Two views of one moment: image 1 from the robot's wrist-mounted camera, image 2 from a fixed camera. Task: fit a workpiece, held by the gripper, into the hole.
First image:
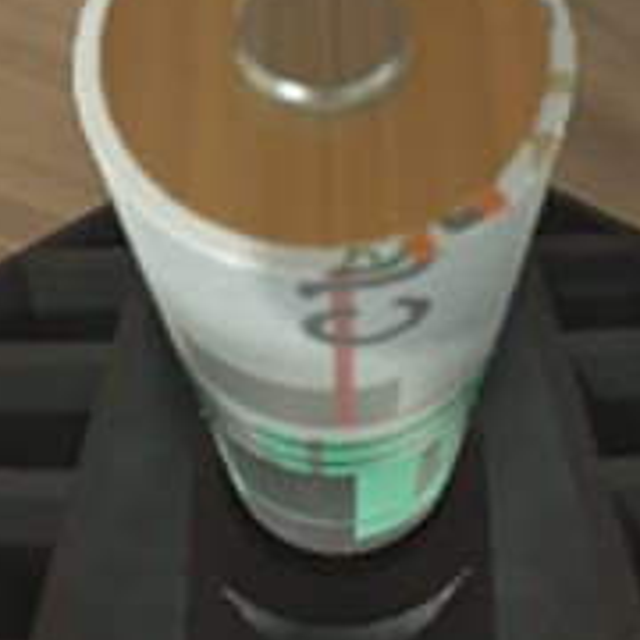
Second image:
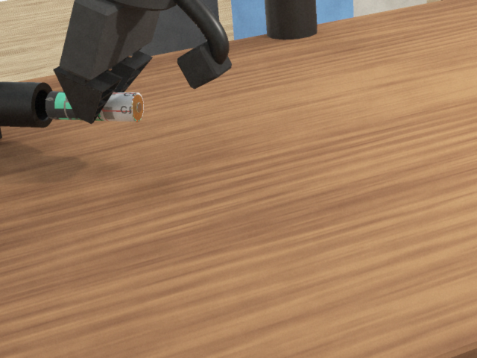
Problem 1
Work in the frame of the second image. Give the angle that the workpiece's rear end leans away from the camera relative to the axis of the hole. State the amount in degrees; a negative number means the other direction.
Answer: 0
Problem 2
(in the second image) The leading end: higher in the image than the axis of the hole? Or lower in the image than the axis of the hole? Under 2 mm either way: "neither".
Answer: neither
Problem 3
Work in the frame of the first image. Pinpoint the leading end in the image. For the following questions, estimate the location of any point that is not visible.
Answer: (340, 443)
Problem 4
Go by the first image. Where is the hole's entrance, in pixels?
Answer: (338, 460)
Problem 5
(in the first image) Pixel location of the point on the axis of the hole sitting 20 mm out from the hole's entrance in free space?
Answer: (337, 407)
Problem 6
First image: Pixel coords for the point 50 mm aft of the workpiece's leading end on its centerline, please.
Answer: (332, 231)
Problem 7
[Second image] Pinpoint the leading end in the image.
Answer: (52, 105)
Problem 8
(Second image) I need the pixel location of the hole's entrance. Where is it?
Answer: (43, 105)
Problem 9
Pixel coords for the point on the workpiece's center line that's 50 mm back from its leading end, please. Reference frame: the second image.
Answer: (113, 106)
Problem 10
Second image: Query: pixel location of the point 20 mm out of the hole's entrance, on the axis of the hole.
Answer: (67, 105)
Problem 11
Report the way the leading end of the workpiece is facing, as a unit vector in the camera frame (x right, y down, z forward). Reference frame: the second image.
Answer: [-0.95, -0.05, 0.31]
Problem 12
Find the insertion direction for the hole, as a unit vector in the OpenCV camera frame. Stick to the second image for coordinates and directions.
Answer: [-0.95, -0.05, 0.32]
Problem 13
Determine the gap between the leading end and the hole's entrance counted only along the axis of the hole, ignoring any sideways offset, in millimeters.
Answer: 7.6 mm
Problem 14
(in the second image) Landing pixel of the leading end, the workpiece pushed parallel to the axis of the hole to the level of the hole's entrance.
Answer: (43, 105)
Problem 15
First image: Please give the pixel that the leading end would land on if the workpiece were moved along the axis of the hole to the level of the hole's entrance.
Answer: (340, 461)
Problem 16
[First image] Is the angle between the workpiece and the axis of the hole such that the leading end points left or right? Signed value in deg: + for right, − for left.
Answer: 0
